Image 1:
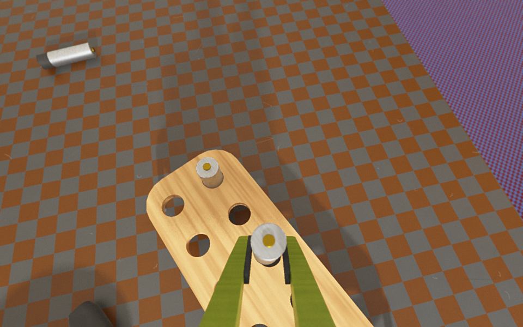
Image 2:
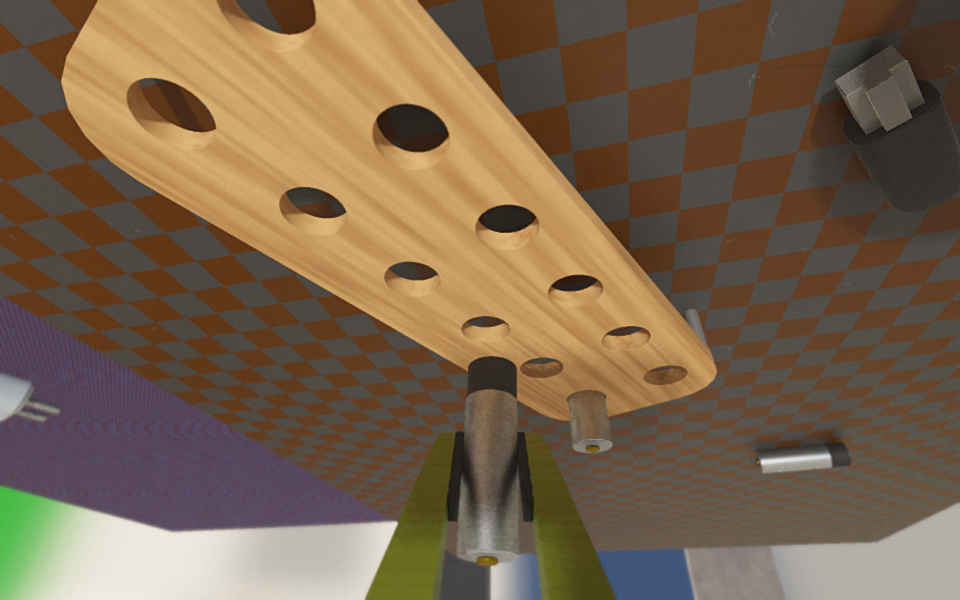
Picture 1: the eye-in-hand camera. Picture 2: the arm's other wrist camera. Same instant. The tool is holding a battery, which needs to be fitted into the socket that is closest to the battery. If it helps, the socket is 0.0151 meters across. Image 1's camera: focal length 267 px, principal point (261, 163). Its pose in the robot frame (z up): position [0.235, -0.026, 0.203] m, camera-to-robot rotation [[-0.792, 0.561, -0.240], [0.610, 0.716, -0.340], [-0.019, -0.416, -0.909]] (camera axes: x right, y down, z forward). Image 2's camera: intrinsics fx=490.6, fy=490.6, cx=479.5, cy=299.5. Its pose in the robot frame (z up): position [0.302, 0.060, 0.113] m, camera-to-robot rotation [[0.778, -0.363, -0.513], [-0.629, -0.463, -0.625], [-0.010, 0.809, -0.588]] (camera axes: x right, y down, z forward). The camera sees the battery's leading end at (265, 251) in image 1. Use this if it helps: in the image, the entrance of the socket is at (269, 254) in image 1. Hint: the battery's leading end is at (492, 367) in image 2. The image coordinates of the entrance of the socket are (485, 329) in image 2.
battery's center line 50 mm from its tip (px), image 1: (268, 240)
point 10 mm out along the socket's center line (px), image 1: (269, 252)
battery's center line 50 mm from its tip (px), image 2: (487, 558)
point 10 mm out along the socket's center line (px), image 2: (485, 358)
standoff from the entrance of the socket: 13 mm
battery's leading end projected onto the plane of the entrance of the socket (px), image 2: (492, 329)
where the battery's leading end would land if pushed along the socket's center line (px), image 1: (265, 254)
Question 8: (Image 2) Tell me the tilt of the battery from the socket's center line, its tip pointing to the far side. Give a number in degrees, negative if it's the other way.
2
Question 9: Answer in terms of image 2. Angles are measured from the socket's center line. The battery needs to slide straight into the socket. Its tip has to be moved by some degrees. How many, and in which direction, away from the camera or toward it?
2 degrees, toward the camera.
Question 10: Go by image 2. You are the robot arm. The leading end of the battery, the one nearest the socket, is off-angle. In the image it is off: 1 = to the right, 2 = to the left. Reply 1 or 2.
1
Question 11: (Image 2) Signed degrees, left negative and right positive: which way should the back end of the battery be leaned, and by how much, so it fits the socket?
+2°
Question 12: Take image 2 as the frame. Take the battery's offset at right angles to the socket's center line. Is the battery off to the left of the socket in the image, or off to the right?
It's off to the right.
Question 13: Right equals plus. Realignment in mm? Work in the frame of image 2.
-2 mm
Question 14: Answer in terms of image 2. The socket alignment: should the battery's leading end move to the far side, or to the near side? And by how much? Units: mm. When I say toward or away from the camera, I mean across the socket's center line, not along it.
0 mm
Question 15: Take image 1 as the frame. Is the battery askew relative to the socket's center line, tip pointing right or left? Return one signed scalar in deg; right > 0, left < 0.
-2
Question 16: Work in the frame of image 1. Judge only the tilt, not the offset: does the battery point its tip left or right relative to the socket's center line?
left
